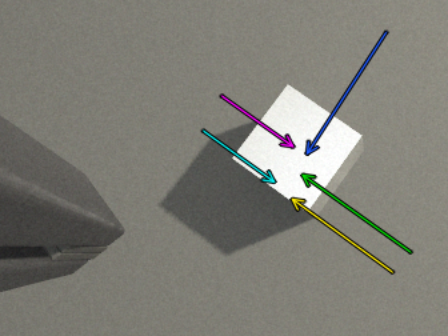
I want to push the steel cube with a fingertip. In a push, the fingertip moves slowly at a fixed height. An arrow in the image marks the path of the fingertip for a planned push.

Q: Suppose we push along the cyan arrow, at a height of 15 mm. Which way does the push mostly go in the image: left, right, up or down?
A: right

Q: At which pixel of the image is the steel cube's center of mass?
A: [302, 153]

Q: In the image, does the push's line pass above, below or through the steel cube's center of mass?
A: Below it

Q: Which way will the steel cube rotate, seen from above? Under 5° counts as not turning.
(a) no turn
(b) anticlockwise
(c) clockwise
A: b
